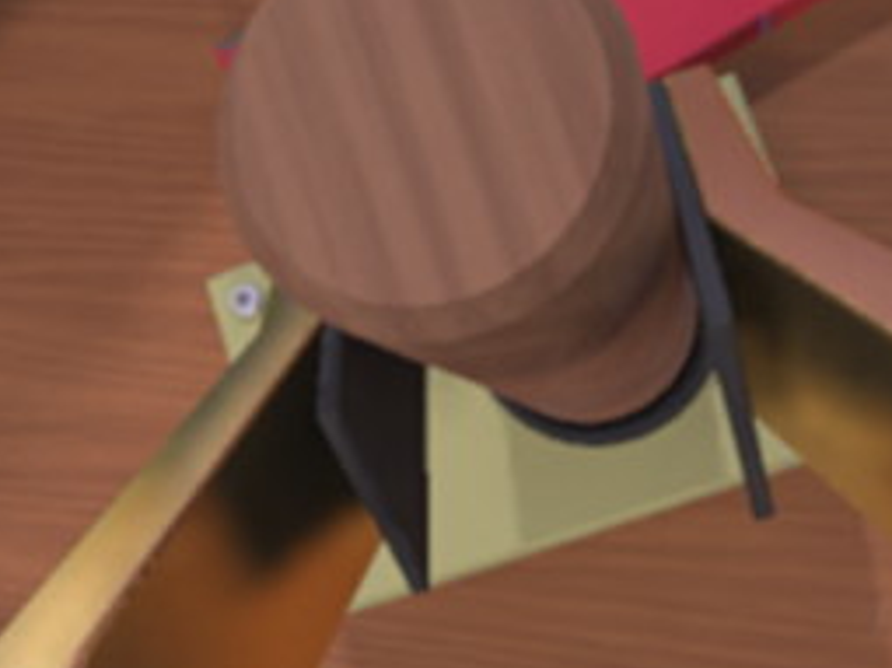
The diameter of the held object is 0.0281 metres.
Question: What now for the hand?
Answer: It's lined up and straight, so slide it straight in.
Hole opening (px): [593, 319]
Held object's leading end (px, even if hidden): [588, 315]
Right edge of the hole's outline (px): [700, 315]
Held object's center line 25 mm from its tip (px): [562, 285]
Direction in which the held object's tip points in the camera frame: [0.23, 0.09, 0.97]
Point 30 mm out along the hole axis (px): [564, 281]
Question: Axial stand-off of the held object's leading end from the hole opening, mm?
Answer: Can't tell exactly from nearly end-on: about 1 to 19 mm. A look from the side would settle it.
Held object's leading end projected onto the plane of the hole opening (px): [592, 320]
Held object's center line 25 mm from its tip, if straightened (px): [563, 283]
